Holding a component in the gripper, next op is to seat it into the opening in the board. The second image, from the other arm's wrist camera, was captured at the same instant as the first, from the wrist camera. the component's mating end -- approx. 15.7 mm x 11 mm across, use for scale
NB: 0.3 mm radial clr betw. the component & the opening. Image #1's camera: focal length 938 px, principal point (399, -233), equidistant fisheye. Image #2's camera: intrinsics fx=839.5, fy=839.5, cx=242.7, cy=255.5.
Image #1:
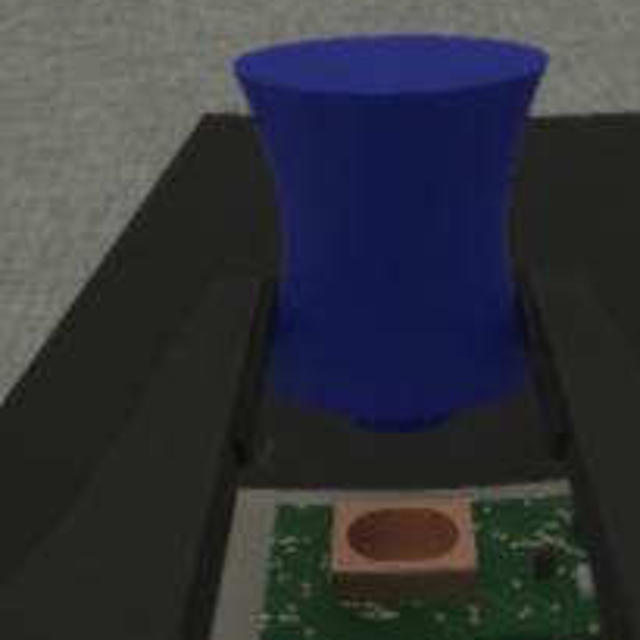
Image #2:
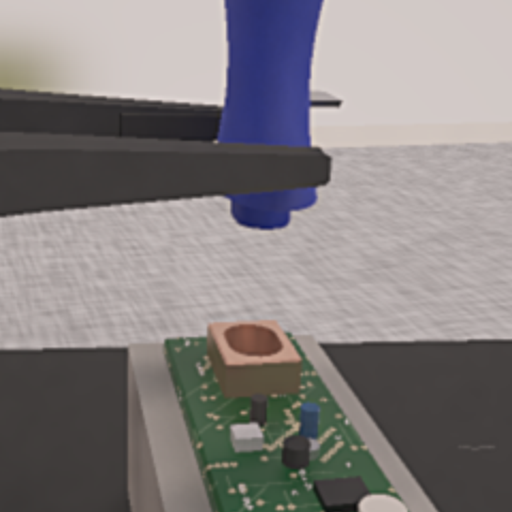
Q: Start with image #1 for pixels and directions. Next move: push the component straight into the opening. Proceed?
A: Yes. It's lined up and straight, so guide it straight in.
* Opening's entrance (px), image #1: (402, 534)
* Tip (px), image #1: (399, 407)
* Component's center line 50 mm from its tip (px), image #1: (390, 65)
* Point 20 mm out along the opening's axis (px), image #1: (400, 441)
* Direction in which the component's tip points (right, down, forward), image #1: [0.02, 1.00, 0.02]
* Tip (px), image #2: (259, 218)
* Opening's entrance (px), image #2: (252, 339)
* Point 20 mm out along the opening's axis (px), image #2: (258, 249)
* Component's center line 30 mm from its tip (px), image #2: (268, 65)
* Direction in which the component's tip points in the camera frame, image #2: [-0.05, 0.94, 0.33]
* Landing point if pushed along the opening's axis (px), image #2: (252, 339)
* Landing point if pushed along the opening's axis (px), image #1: (402, 534)
